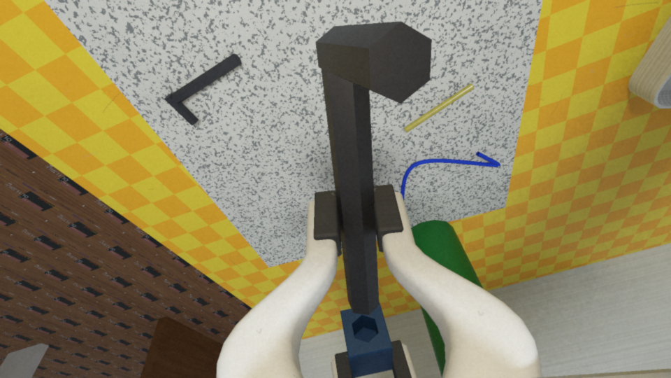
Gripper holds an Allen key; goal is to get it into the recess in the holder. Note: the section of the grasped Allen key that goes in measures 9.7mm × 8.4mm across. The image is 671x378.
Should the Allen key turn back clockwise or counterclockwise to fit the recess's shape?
clockwise
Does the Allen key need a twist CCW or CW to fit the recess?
It needs an 8.2° twist CW.
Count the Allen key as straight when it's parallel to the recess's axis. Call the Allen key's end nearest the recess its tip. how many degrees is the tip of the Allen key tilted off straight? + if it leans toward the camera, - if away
+14.3°
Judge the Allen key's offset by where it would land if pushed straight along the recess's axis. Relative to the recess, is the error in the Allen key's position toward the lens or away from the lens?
Toward the lens
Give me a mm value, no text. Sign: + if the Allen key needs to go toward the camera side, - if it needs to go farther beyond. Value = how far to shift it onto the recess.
-2.9
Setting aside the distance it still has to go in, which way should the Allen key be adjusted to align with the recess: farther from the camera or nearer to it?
Farther
